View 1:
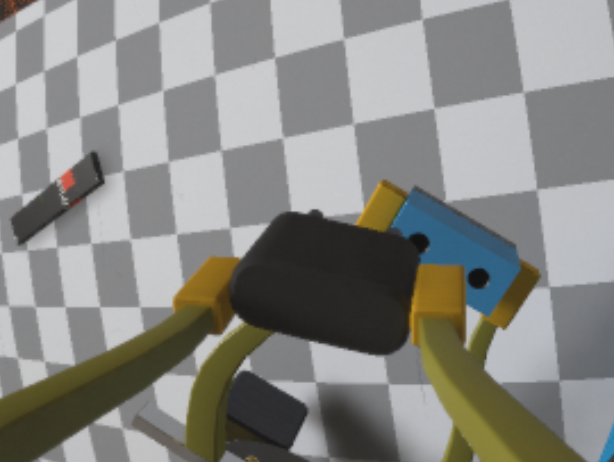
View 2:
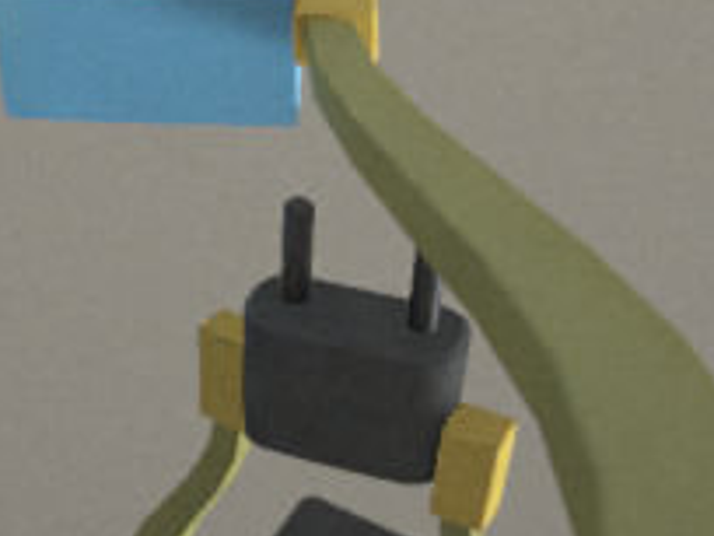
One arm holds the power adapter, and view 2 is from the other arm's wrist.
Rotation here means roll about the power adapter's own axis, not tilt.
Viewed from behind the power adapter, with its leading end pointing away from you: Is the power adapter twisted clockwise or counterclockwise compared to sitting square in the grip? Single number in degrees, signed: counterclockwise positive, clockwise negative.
-11.9
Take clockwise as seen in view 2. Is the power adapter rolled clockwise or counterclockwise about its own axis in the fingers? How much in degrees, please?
counterclockwise, 11.9 degrees
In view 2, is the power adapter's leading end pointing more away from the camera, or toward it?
toward
